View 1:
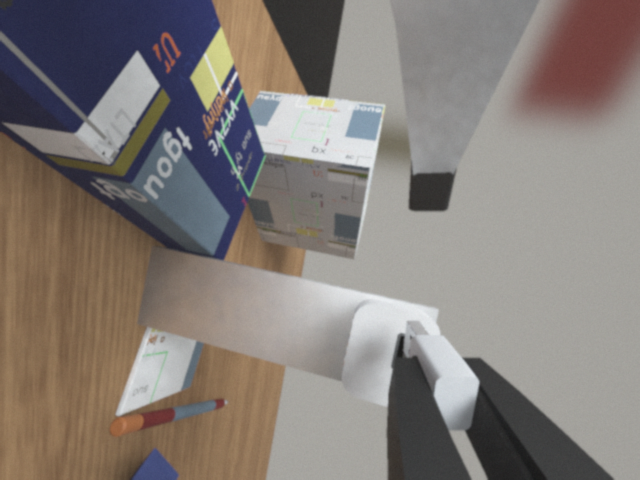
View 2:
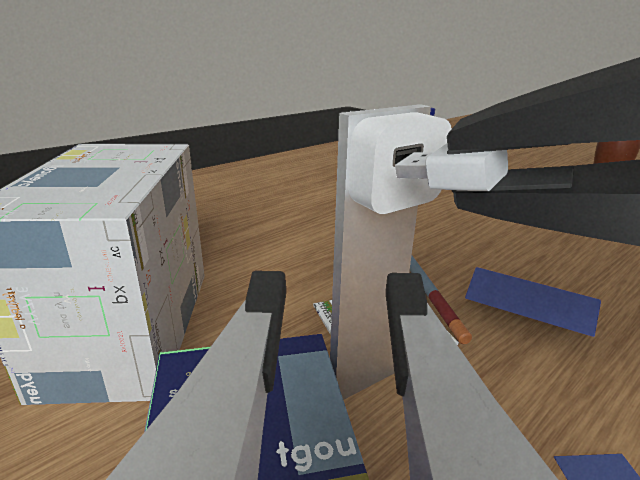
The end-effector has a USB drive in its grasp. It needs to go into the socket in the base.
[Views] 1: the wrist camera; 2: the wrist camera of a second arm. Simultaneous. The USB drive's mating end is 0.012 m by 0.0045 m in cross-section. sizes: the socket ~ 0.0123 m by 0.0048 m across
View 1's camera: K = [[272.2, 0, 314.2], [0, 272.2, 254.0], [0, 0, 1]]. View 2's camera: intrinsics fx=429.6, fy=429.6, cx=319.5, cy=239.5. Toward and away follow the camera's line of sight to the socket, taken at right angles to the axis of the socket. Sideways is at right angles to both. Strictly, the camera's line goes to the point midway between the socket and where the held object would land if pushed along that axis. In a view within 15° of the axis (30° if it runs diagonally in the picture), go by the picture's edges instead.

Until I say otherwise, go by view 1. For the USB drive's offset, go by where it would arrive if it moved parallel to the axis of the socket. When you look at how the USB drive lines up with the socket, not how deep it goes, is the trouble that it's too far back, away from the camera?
No
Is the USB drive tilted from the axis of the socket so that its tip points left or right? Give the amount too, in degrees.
0°
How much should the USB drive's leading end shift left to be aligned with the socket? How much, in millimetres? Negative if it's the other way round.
5.3
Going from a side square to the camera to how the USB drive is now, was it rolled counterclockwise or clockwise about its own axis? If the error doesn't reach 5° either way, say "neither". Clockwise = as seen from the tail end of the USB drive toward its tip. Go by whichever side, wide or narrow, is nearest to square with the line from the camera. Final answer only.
clockwise
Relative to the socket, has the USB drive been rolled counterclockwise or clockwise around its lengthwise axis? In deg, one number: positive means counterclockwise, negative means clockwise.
10
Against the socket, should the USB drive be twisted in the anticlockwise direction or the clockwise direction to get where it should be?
clockwise
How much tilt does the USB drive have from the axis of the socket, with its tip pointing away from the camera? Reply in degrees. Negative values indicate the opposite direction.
-19
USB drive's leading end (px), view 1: (411, 335)
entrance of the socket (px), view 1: (403, 352)
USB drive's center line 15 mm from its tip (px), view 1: (428, 364)
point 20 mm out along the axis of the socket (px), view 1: (414, 375)
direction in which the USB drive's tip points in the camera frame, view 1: [0.00, -0.26, 0.96]
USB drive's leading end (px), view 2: (405, 165)
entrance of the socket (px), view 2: (408, 155)
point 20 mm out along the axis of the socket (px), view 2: (452, 170)
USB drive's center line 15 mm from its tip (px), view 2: (447, 165)
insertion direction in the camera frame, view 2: [-0.55, -0.38, 0.74]
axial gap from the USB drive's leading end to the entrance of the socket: 7.6 mm
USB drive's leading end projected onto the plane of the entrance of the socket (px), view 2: (389, 159)
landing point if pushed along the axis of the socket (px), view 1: (407, 330)
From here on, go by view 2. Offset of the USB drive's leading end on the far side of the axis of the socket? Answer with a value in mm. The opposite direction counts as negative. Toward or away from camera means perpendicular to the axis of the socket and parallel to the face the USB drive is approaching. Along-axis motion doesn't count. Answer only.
-7.9
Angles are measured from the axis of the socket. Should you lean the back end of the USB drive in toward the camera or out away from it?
toward
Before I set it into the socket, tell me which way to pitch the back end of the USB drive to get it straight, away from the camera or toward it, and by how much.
Toward the camera by 9°
